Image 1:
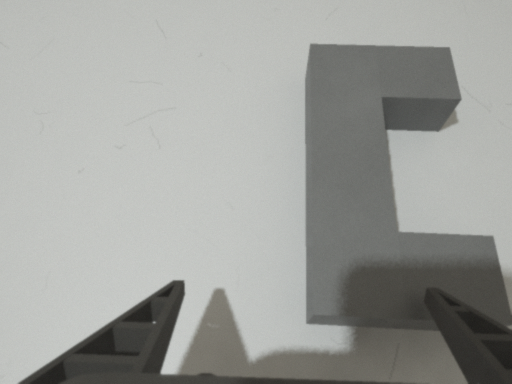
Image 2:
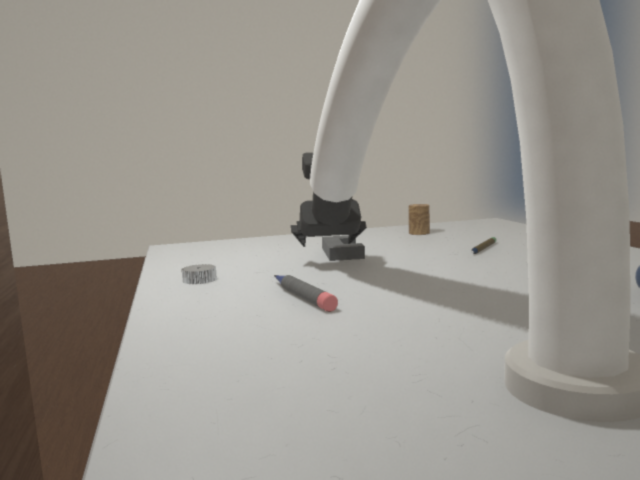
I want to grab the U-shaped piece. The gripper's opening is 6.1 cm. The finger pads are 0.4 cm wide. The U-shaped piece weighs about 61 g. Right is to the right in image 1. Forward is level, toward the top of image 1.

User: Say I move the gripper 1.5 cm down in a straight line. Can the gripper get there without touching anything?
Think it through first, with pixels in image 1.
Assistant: Path of the gripper's tip: (303, 290) to (298, 301)
Height above the table: 2.3 cm to 0.8 cm
After 0.4 cm, a finger hits the U-shaped piece at (425, 304).
Answer: No.
